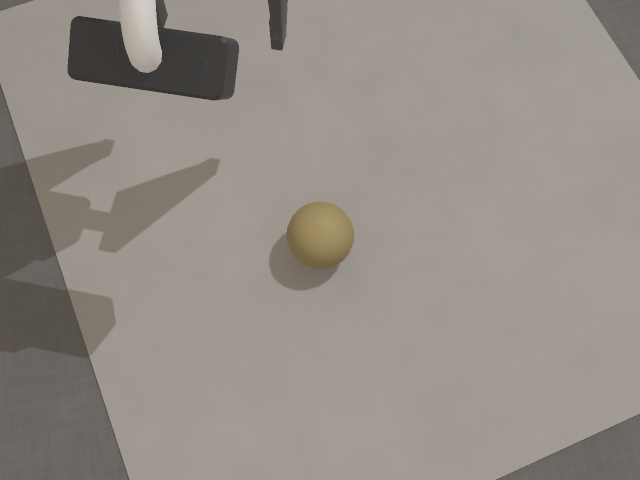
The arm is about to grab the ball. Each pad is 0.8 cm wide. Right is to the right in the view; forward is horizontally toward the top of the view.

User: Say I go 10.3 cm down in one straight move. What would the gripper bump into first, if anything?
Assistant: The table
